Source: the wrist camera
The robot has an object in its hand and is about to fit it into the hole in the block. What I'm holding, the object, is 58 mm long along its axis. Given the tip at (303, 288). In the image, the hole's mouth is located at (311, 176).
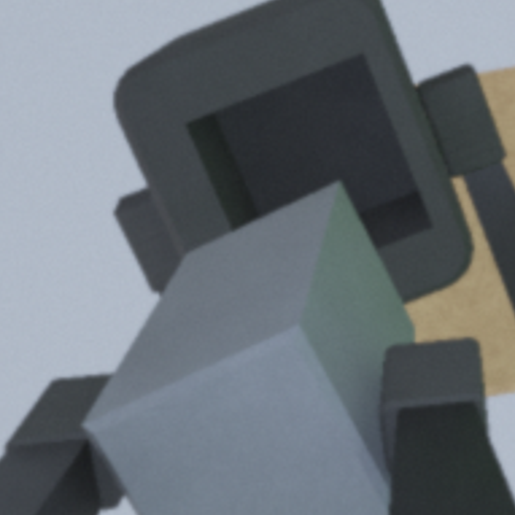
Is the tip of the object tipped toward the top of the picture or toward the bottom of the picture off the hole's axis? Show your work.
Tip at (303, 288)
50 mm back along its center line: (256, 445)
If it were straight, that would be at (282, 424)
The difference has a component of 21.0 px toward the bottom of the picture
At about 9.41 px/mm, that's 21.0 / 9.41 = 2.2 mm
Its tail end leans asin(2.2 / 50) = 3° that way, so its tip points toward the top of the picture
Final answer: Up

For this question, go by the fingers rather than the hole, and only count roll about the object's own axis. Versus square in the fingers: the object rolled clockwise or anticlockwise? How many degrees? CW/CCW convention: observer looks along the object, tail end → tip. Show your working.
Across its tip, its midline runs from (234, 320) to (372, 256)
Square in the fingers, that would run from (226, 296) to (379, 281)
So it's rolled about 20° anticlockwise
Final answer: 20 degrees anticlockwise

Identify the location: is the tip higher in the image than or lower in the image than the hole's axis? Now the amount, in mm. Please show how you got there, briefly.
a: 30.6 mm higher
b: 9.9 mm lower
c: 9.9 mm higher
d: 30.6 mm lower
Tip at (303, 288), hole at (311, 176)
Gap along the axis ≈ 29.9 mm
Pushed straight in, it lands at (310, 237)
Its miss has a component of 61.5 px toward the bottom of the picture
Scale that way ≈ 6.23 px/mm
Offset = 61.5 / 6.23 = 9.9 mm
Final answer: b

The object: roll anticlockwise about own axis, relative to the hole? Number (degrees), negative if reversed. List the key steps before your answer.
Across its tip, its midline runs from (234, 320) to (372, 256)
Matched to the hole, that would run from (232, 315) to (374, 262)
So it's rolled about 5° anticlockwise
Final answer: +5

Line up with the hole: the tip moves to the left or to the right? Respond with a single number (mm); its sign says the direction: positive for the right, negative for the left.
+0.3
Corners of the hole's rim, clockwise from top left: (184, 123), (363, 52), (433, 227), (260, 295)
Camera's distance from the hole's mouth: 20.8 cm
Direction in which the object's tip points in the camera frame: [-0.01, -0.28, 0.96]
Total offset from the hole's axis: 9.9 mm
